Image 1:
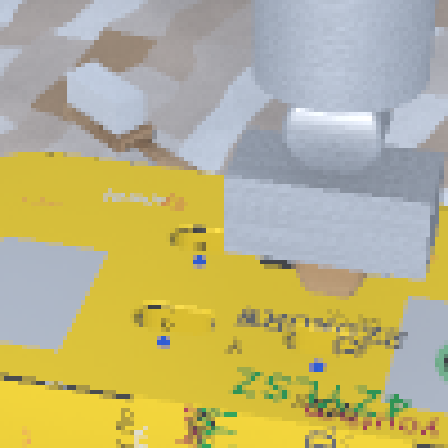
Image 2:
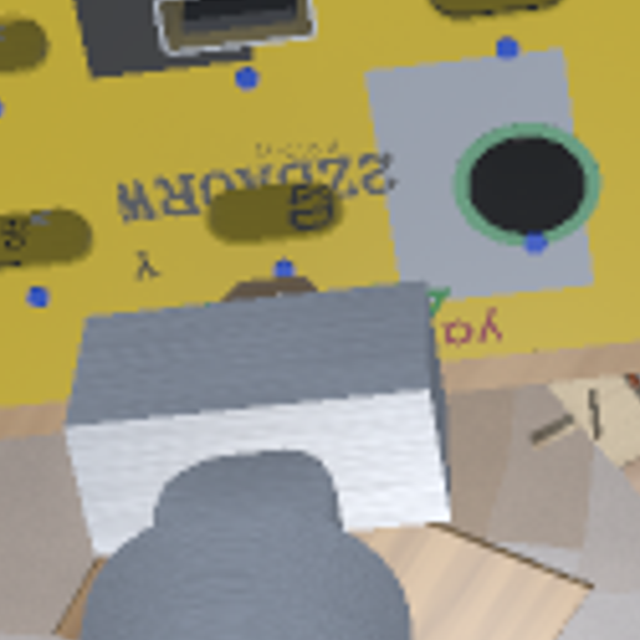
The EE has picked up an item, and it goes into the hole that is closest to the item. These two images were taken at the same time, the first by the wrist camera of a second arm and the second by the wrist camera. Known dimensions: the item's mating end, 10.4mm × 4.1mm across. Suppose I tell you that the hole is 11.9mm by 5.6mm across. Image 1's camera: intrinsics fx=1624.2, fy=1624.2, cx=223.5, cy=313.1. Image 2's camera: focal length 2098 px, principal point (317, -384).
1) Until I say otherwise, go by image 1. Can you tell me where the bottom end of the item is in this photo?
(329, 289)
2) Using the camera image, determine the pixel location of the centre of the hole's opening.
(325, 341)
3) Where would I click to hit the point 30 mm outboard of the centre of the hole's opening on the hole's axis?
(333, 164)
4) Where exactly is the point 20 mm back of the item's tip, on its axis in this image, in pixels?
(335, 167)
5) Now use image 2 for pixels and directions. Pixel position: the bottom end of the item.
(272, 291)
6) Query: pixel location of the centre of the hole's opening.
(273, 213)
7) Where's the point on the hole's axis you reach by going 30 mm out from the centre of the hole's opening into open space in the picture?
(253, 466)
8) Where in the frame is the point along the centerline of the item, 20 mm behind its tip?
(259, 468)
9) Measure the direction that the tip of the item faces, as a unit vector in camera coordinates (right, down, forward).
[0.03, -0.35, 0.93]
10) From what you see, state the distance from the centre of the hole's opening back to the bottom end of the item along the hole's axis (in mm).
9.8
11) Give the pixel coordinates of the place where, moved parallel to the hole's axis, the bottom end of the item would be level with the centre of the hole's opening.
(278, 217)
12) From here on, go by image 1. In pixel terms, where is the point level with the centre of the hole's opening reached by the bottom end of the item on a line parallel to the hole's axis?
(326, 343)
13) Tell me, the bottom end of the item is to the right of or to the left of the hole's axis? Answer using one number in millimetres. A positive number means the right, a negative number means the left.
+0.2
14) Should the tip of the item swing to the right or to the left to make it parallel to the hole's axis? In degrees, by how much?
0.0°
